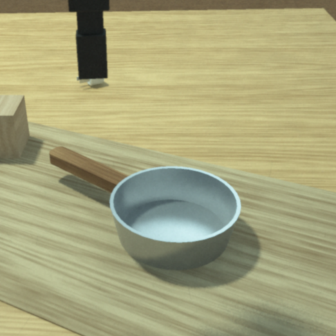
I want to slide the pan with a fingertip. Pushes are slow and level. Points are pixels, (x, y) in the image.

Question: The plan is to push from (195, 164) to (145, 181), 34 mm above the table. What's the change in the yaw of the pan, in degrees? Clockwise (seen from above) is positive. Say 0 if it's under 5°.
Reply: -31
